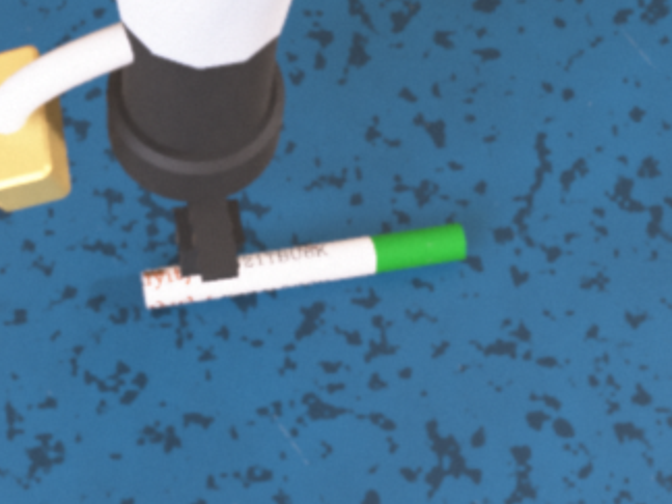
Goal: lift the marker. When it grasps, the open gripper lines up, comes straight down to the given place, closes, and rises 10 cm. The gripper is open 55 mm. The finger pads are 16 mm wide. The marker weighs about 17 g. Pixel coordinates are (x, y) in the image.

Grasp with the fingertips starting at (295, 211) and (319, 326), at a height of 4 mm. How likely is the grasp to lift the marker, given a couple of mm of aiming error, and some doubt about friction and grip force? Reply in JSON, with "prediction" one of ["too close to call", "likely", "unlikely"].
{"prediction": "likely"}
